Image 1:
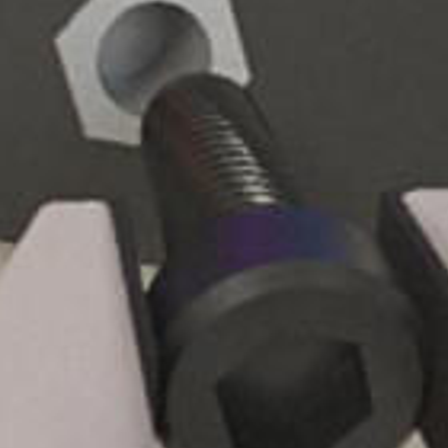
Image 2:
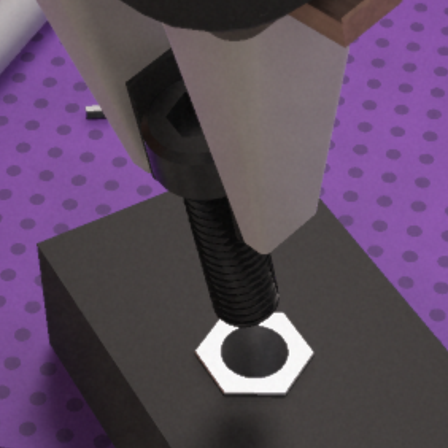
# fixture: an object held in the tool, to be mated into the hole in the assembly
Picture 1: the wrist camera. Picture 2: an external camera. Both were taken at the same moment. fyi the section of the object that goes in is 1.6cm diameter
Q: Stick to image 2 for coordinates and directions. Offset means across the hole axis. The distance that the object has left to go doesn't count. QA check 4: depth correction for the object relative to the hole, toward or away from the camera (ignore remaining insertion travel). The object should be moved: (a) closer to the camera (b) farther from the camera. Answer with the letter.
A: b
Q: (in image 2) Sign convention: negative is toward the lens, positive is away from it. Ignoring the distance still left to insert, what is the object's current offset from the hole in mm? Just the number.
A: -4
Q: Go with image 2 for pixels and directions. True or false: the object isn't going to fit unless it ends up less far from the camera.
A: False
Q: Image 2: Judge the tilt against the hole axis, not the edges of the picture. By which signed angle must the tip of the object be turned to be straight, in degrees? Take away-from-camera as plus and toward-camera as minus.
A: -3°
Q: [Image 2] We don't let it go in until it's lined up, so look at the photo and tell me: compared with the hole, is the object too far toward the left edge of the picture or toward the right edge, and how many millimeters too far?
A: Toward the left edge, 2 mm
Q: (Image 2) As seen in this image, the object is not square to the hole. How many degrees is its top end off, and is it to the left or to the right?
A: 9 degrees, to the left
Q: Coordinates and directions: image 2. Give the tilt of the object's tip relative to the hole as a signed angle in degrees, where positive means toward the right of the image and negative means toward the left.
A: +9°
